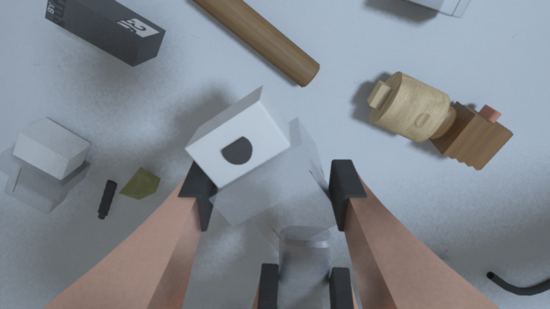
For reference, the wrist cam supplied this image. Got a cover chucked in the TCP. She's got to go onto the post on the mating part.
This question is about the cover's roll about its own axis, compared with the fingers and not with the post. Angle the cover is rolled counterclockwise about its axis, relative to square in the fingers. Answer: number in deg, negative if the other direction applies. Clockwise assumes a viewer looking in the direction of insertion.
-2

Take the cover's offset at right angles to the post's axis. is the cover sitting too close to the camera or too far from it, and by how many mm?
too close to the camera, 5.3 mm

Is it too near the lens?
Yes

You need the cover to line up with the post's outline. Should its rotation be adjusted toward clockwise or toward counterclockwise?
It should be adjusted toward clockwise.

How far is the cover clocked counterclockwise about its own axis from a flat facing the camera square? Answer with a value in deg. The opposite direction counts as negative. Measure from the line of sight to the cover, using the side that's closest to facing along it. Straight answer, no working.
-19

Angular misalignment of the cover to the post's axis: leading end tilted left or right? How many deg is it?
34° right

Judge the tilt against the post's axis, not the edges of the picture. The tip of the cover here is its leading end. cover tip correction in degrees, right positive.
-34
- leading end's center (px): (308, 223)
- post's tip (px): (307, 233)
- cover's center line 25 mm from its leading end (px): (276, 182)
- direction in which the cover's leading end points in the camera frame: [0.55, 0.76, 0.35]
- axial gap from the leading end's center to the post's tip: 10.8 mm
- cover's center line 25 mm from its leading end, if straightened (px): (312, 175)
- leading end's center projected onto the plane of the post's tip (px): (306, 241)
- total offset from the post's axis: 5.3 mm
